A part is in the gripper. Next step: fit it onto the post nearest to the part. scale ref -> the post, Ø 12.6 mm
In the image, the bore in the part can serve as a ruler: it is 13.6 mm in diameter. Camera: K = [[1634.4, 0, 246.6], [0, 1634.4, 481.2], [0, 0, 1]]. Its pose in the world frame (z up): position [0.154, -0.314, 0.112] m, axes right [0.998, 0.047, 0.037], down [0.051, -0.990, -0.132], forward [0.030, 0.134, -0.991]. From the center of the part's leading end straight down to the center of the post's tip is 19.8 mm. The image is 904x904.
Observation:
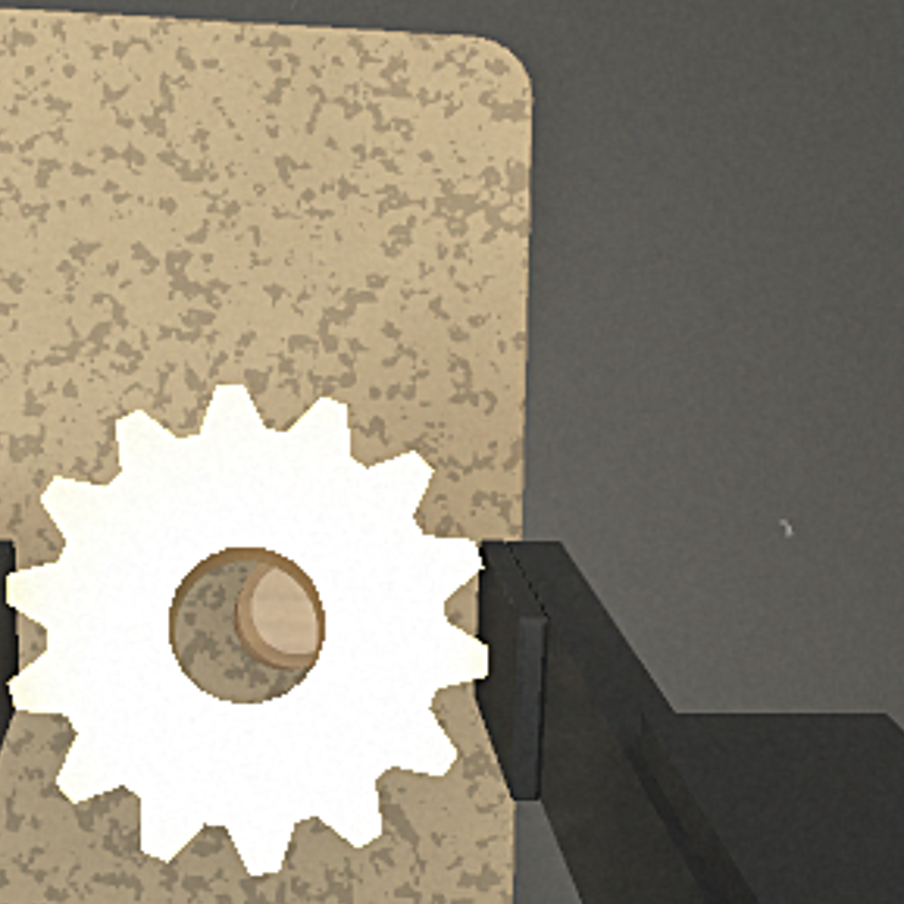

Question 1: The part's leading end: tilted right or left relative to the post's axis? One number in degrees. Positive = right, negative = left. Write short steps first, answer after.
Leading end at (246, 632)
10 mm back along its center line: (246, 627)
If it were straight, that would be at (250, 628)
The difference has a component of 4.2 px left
At about 11.24 px/mm, that's 4.2 / 11.24 = 0.4 mm
Its tail end leans asin(0.4 / 10) = 2° that way, so its leading end points right
Final answer: 2

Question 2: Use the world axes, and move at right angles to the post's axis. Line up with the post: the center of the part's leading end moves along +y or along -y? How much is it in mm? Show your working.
Move right ≈ 6.2 mm, along [1.00, 0.05, 0.00]
Move toward the bottom of the picture ≈ -3.4 mm, along [0.05, -1.00, 0.00]
y: 6.2 × 0.05 + -3.4 × -1.0 = 3.7 mm
Final answer: 3.7 mm +y

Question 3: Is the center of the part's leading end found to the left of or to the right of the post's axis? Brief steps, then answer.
Leading end at (246, 632), post at (297, 608)
Gap along the axis ≈ 19.8 mm
Pushed straight on, it lands at (239, 640)
Its miss has a component of 57.5 px left
Scale that way ≈ 9.32 px/mm
Offset = 57.5 / 9.32 = 6.2 mm
Final answer: Left

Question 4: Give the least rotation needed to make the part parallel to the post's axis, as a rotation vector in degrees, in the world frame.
[0, 2, 0]

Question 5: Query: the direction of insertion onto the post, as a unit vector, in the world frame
[0.00, 0.00, -1.00]

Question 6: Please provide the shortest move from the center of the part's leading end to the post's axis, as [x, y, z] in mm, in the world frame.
[6.0, 3.7, 0.0]

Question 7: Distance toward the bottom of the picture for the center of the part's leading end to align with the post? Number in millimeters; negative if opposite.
-3.4

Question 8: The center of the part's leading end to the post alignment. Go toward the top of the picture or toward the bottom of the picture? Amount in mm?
3.4 mm up
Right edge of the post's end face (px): (343, 608)
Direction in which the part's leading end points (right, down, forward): [0.00, 0.13, 0.99]
